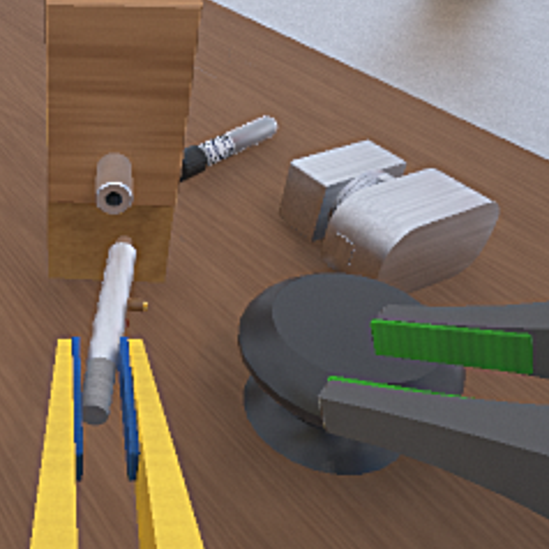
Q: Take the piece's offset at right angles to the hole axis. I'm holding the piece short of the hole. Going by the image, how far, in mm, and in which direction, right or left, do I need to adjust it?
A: 3.1 mm, left

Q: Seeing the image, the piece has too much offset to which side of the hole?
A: The right

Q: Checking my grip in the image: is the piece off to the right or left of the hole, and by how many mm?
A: Right, 3.1 mm

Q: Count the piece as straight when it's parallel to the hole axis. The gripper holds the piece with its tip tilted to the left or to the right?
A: The tip is tilted to the right.

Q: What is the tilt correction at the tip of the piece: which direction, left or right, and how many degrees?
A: Left, 6.1°
